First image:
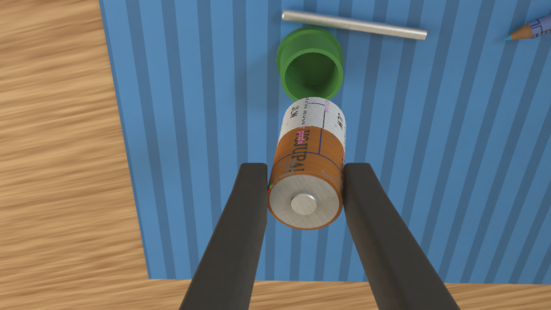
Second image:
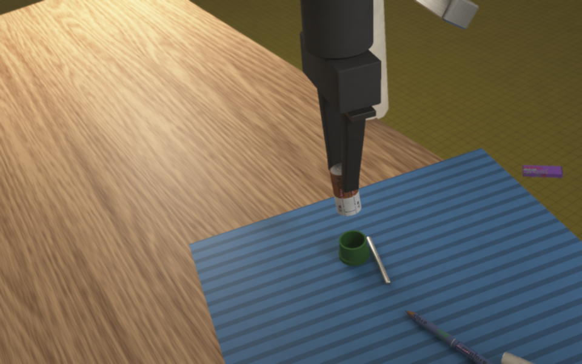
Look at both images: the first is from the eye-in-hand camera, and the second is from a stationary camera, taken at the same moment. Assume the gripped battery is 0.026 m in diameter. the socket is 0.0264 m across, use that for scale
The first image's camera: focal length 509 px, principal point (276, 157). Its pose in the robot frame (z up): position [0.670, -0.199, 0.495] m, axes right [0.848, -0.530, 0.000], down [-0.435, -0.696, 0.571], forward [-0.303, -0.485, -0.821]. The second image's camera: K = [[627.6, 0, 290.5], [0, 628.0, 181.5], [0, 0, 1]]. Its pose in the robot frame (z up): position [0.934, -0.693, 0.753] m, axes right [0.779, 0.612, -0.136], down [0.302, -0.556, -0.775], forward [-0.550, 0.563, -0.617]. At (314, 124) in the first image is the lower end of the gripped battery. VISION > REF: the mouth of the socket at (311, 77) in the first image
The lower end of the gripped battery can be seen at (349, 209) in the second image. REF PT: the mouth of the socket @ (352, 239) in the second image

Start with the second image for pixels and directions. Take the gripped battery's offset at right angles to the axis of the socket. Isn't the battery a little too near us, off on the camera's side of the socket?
No

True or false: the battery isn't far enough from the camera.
False

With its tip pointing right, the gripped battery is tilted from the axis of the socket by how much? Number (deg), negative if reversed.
3

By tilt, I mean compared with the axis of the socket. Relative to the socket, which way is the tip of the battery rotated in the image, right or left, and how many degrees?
Right, 3 degrees

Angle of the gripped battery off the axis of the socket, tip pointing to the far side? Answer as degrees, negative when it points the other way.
-7

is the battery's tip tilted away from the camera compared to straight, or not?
no
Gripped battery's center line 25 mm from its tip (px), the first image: (309, 159)
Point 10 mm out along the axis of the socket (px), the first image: (313, 87)
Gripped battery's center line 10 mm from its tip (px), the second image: (347, 201)
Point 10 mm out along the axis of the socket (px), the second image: (351, 233)
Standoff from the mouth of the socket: 43.7 mm
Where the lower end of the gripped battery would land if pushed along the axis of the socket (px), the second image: (352, 238)
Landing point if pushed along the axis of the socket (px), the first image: (308, 77)
